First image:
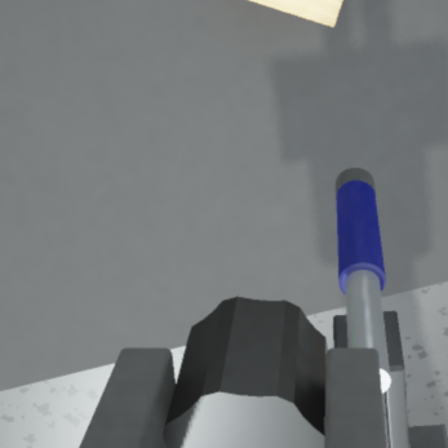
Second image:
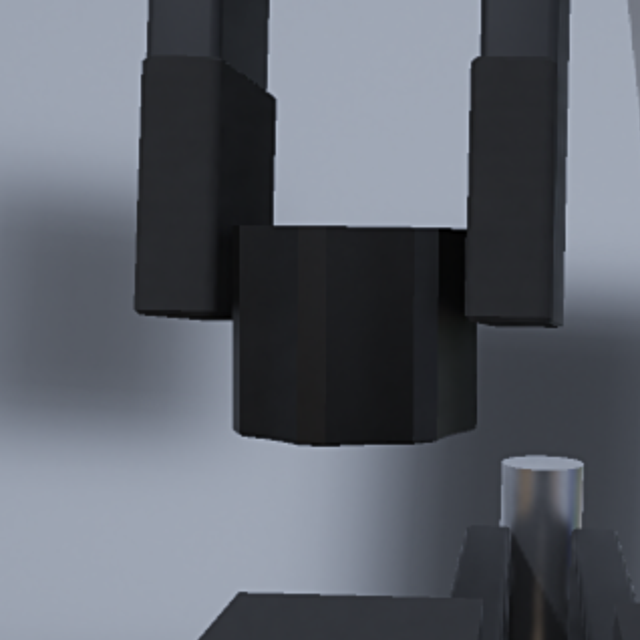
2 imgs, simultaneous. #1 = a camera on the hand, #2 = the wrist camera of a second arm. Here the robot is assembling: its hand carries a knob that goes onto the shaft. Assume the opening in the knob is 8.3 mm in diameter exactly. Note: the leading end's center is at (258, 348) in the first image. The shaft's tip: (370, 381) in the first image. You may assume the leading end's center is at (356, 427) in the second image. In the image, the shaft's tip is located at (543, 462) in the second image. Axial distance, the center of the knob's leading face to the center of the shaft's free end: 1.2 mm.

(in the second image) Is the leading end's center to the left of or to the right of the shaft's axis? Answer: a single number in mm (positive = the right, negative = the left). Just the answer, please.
-19.3

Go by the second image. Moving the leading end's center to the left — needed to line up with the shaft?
no
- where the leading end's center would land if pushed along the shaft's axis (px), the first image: (258, 343)
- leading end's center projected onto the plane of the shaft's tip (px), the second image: (355, 438)
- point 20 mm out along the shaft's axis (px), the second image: (549, 259)

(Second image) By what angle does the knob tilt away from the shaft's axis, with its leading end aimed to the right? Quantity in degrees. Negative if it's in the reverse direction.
1.0
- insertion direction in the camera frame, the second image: [-0.03, 1.00, 0.06]
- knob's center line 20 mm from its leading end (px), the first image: (245, 440)

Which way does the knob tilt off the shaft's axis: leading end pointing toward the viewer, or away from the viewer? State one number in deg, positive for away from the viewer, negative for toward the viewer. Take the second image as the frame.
0.4
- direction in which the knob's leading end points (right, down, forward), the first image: [0.00, -0.47, 0.88]

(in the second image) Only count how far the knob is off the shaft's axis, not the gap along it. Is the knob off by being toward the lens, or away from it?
Away from the lens, 13.5 mm.

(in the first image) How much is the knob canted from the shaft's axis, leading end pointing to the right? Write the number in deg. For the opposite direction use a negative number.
0.9
